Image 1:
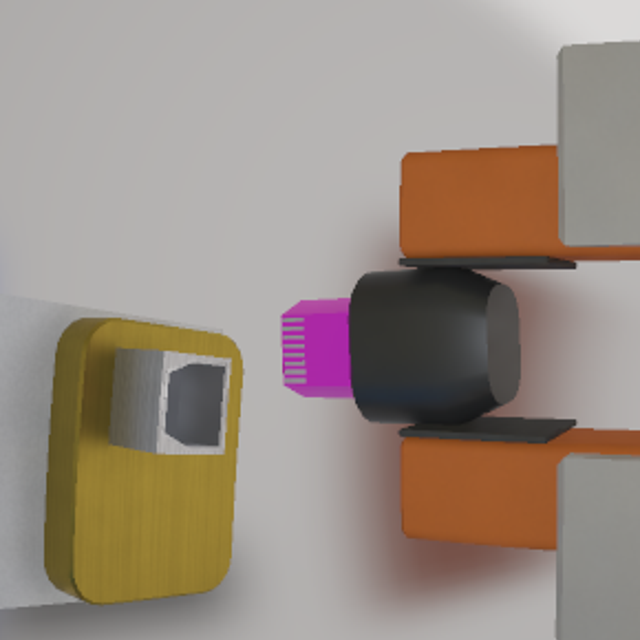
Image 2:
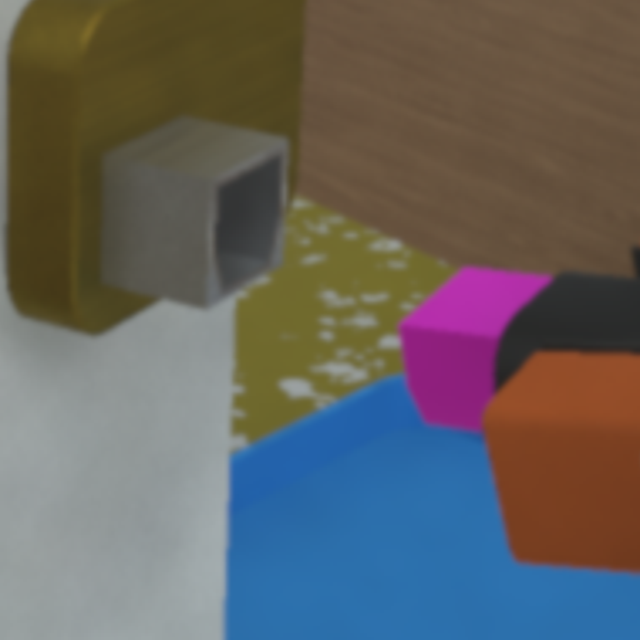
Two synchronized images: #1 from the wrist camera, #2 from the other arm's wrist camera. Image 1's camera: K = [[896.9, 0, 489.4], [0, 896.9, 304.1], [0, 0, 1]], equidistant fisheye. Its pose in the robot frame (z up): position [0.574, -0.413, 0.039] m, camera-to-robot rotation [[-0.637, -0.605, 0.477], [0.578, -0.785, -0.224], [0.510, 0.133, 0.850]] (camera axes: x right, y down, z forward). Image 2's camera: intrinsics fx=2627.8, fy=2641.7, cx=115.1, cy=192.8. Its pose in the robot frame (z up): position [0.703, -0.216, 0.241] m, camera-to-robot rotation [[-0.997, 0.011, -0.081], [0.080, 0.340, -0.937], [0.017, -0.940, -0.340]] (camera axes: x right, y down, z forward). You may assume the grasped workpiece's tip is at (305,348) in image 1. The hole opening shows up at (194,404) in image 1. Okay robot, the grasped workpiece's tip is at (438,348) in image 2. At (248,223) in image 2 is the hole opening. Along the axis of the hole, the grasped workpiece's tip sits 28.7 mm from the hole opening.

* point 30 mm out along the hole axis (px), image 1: (326,419)
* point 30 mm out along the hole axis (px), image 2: (494,282)
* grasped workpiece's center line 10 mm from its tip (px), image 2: (524,360)
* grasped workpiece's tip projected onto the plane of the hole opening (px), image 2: (200,288)
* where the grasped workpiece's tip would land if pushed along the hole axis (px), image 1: (180,343)
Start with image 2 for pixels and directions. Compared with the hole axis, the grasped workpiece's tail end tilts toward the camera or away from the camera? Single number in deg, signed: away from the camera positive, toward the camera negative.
-7
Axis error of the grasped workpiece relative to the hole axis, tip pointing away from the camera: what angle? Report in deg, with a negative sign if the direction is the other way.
7
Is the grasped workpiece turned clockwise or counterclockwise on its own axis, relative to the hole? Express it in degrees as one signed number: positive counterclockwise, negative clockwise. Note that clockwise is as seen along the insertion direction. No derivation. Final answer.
8
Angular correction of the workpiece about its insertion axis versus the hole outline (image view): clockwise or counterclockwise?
clockwise
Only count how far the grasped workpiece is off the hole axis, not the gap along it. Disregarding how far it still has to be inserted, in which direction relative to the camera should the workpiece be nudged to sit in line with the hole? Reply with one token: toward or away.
away
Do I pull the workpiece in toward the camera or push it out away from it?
Push it out away from the camera, 7.3 mm.
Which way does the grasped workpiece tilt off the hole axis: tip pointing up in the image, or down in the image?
down
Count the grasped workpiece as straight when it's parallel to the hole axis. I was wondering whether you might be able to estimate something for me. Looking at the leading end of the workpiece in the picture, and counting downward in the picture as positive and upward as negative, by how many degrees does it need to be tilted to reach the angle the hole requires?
-6°
